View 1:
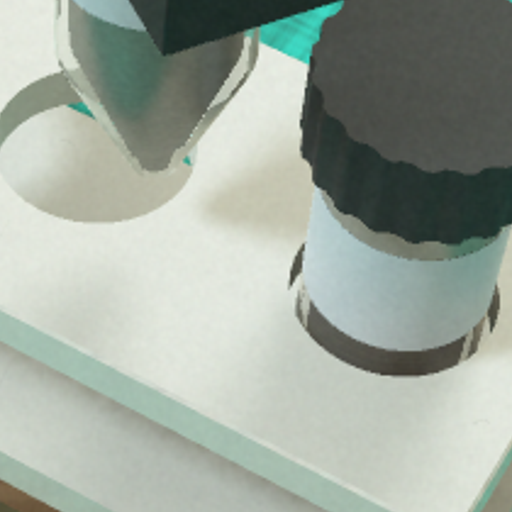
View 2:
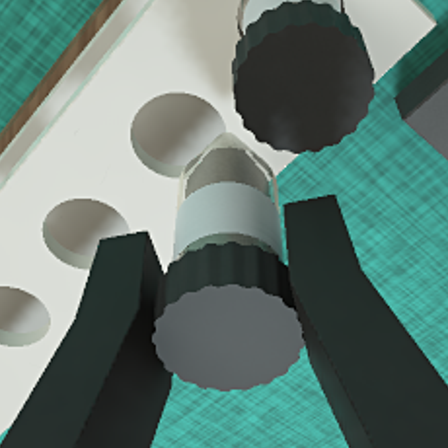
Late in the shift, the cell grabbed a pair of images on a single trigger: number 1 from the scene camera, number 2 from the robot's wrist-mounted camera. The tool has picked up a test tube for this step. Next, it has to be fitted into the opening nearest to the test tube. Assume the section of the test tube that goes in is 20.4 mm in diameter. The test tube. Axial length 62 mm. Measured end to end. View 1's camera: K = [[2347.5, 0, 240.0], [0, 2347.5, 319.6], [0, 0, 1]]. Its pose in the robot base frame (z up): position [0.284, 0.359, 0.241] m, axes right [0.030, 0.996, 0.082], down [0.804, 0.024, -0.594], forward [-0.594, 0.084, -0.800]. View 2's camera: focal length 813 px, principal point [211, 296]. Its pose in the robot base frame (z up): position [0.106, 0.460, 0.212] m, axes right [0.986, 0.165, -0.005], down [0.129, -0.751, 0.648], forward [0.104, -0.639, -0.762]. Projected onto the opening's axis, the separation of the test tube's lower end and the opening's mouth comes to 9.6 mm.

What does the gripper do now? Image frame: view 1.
Tilt the test tube's rear end 2° right, pivoting on its leading end. Move the test tube 6.5 mm left and 10.1 mm farther from the camera. Then slide it straight in.
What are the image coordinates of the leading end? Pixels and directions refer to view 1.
[154, 160]
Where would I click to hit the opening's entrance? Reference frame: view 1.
[95, 143]
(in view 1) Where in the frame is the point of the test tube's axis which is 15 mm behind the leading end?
[156, 63]
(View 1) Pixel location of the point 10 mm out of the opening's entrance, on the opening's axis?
[98, 82]
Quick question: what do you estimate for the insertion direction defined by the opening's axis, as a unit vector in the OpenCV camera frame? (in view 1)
[-0.08, 0.59, 0.80]
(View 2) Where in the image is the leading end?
[227, 142]
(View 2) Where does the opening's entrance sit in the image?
[178, 137]
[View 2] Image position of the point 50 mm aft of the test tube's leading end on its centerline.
[228, 293]
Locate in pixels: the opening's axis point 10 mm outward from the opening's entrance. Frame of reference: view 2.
[177, 159]
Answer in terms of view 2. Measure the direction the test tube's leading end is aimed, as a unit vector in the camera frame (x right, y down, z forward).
[0.01, -0.68, 0.74]
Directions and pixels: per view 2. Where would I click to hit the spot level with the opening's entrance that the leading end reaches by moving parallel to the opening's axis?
[226, 121]
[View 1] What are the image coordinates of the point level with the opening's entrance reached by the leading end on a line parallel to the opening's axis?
[149, 218]
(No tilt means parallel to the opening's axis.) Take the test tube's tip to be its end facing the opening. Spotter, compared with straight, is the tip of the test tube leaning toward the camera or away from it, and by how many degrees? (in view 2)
Toward the camera, 2°
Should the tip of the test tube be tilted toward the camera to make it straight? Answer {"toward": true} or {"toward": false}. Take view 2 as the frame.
{"toward": false}
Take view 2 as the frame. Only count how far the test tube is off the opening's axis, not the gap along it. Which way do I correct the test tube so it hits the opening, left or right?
left
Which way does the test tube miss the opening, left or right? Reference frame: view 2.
right
